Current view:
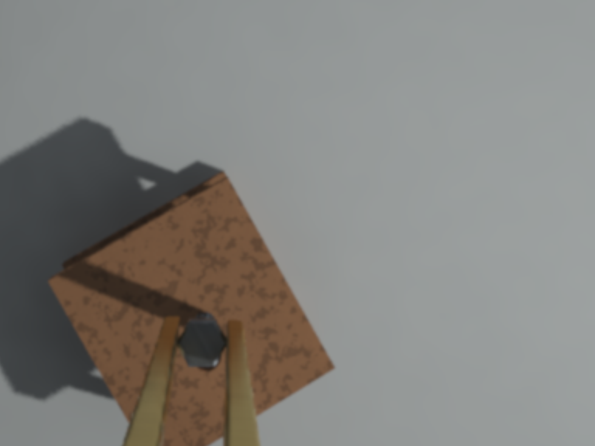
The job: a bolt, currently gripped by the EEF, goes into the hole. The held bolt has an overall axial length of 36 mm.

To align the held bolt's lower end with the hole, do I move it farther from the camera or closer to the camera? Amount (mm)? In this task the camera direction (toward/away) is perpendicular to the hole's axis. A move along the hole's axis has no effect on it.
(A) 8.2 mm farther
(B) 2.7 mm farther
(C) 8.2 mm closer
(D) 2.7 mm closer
A
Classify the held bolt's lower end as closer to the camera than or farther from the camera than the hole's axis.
Closer
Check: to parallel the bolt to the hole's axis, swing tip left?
Yes
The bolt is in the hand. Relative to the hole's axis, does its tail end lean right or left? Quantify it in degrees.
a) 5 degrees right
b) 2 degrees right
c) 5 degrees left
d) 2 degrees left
d
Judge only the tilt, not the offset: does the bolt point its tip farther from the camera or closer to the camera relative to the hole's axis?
Farther
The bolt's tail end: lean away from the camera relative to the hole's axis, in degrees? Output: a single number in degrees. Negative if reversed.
-8
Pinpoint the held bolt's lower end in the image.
(205, 324)
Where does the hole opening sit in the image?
(205, 355)
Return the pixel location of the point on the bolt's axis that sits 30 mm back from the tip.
(202, 339)
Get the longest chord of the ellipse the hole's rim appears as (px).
30 px
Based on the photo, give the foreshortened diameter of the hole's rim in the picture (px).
29 px
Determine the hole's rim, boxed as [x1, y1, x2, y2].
[190, 340, 219, 370]
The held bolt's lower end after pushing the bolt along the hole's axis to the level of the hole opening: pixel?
(204, 322)
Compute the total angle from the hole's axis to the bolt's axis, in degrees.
8 degrees
